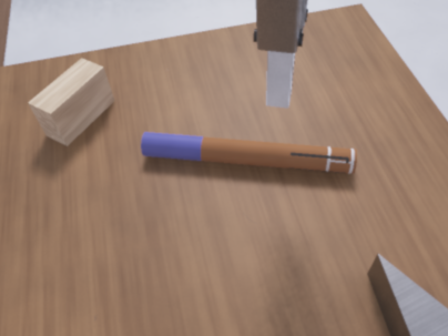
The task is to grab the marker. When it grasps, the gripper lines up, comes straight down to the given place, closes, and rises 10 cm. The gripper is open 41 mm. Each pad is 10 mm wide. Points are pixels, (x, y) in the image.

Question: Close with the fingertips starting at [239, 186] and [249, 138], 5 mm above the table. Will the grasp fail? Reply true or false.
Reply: false
